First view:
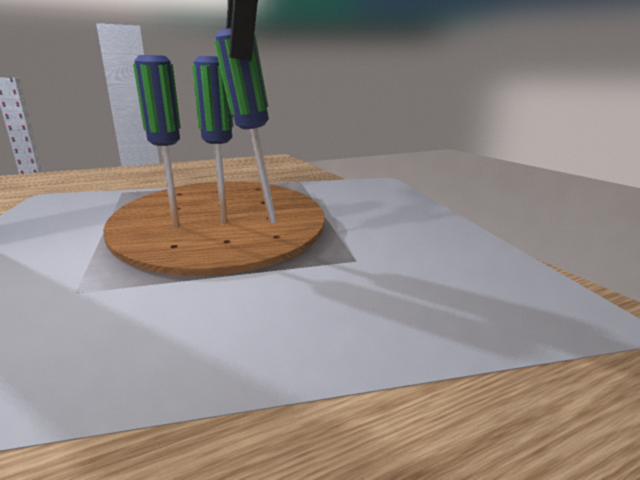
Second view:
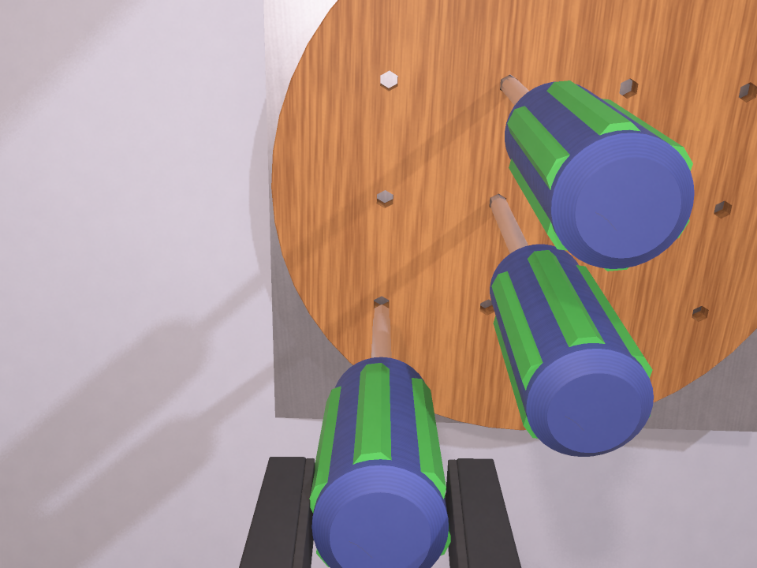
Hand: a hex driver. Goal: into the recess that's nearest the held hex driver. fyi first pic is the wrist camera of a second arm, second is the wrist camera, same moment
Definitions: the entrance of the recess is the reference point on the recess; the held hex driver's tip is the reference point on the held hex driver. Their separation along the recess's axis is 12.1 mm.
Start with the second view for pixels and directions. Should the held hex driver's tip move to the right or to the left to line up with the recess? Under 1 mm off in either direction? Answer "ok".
ok
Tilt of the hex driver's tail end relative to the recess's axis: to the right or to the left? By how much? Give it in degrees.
0°
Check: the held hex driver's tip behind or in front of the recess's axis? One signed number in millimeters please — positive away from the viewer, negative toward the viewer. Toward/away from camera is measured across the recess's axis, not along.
-2.8
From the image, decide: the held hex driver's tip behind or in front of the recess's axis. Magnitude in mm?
2.8 mm in front
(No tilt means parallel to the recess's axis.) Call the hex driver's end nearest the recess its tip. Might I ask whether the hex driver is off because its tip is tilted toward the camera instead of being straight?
No
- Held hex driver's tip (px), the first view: (272, 222)
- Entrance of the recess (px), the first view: (277, 237)
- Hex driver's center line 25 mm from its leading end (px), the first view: (266, 190)
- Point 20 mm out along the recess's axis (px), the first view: (276, 212)
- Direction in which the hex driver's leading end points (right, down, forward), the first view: [0.13, 0.87, 0.48]
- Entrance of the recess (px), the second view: (381, 304)
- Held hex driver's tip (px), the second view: (381, 312)
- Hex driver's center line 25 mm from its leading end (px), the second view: (381, 336)
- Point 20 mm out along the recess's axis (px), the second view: (381, 331)
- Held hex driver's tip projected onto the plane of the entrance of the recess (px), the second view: (381, 296)
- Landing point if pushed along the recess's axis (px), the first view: (273, 237)
